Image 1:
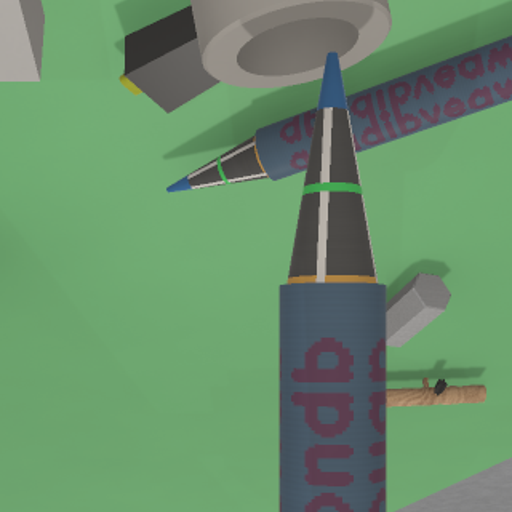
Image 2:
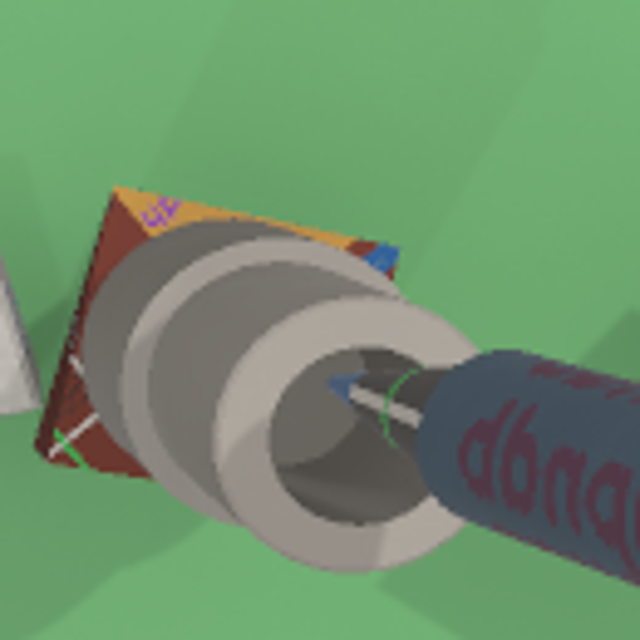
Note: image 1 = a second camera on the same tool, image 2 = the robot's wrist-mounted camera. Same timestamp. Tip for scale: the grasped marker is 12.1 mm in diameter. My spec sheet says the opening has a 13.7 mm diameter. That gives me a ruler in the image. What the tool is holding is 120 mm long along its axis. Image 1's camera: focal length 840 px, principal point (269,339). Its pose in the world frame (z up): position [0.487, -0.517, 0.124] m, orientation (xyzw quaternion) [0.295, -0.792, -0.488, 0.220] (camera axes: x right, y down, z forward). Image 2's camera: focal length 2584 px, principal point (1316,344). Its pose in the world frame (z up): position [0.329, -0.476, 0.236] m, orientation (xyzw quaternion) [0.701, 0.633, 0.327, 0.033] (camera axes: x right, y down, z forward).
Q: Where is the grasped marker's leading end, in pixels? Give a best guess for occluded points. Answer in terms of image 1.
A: (332,53)
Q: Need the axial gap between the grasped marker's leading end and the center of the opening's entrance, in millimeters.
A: 0.3
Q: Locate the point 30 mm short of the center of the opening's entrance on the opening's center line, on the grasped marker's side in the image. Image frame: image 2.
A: (468,501)
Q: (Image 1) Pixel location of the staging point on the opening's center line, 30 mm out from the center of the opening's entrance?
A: (351,314)
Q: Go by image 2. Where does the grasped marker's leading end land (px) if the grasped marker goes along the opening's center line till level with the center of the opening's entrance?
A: (334,382)
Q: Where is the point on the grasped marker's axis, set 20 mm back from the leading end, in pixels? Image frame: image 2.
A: (458,423)
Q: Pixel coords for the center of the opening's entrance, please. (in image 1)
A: (297,48)
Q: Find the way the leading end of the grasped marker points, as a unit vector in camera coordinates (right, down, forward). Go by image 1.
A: [0.00, -1.00, 0.00]
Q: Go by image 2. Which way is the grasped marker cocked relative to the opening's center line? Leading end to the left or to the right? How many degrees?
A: 12° left
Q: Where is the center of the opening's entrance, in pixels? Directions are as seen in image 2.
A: (364,436)
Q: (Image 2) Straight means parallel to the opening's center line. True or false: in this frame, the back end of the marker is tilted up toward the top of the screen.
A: False
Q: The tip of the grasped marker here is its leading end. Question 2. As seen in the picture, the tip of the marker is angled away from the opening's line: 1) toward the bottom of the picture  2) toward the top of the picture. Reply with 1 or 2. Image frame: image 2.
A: 2
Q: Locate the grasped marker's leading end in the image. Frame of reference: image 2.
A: (335,383)
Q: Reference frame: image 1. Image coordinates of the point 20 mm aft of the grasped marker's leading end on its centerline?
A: (332,230)
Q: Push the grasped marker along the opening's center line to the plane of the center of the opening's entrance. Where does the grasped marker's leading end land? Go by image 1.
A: (331,51)
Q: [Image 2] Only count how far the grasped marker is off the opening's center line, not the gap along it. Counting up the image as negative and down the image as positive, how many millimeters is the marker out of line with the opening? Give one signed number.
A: -4.3 mm
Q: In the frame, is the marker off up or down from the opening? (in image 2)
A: up
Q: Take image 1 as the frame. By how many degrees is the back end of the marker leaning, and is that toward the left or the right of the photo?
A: 11°, toward the left.
